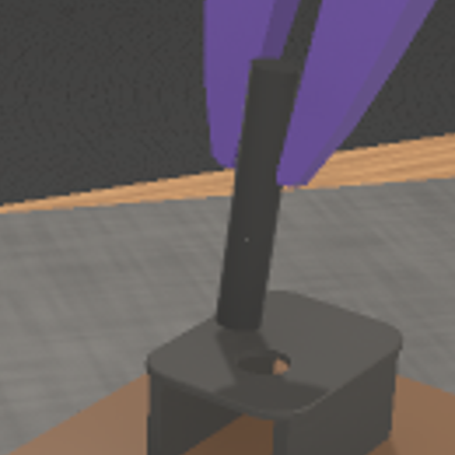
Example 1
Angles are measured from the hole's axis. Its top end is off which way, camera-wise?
Away from the camera.

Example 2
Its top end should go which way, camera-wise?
Toward the camera.

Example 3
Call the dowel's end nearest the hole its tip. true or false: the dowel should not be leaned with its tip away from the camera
false

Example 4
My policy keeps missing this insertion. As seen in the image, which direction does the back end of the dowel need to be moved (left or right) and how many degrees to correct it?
Left, 5 degrees

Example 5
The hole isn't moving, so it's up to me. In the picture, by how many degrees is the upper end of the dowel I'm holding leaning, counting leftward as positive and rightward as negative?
-5°

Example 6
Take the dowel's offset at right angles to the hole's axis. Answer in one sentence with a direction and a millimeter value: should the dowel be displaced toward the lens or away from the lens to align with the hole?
It should be displaced 12 mm toward the lens.

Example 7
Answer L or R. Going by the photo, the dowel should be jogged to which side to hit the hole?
R
